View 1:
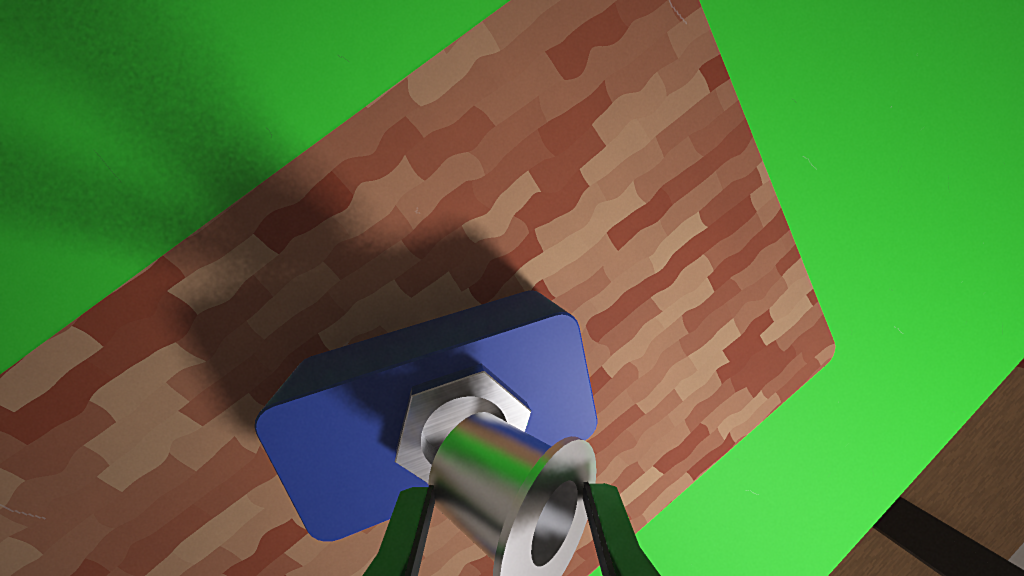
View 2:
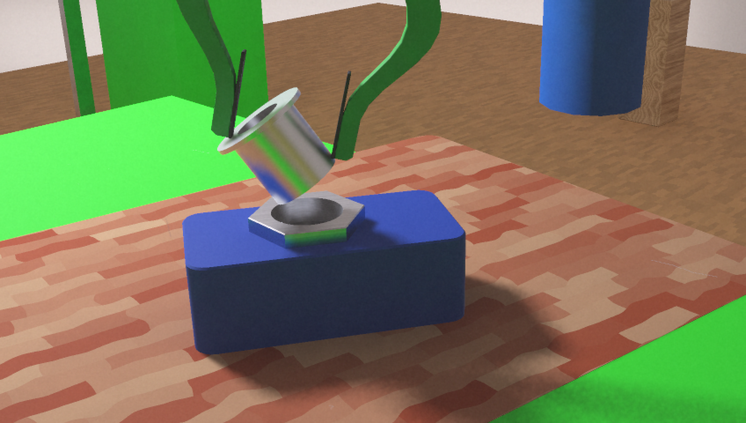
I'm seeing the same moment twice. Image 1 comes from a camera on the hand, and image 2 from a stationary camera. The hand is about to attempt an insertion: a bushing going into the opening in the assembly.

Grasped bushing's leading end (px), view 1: [469, 460]
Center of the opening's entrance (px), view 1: [465, 436]
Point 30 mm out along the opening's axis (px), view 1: [478, 506]
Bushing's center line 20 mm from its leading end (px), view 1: [518, 495]
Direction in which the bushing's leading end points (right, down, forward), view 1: [-0.75, -0.14, 0.65]
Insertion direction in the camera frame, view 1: [-0.24, -0.21, 0.95]
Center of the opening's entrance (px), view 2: [307, 211]
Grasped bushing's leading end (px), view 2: [306, 180]
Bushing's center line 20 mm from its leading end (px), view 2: [276, 142]
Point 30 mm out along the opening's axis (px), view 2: [303, 142]
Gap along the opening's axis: 14.0 mm
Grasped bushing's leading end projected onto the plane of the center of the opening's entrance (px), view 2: [307, 212]
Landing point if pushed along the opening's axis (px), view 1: [464, 432]
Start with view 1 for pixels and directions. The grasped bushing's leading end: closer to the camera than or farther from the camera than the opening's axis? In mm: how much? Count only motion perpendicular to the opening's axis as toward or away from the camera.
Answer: 1.6 mm closer
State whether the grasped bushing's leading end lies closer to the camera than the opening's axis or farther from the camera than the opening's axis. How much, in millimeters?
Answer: 1.6 mm closer
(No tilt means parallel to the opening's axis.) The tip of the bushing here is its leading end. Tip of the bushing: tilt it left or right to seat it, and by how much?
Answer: Right by 34°
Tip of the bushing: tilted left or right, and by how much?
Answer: Left by 34°
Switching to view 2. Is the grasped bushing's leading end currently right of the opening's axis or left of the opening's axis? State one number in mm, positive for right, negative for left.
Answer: 0.3
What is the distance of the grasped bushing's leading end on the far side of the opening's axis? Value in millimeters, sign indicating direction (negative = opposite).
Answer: -1.6
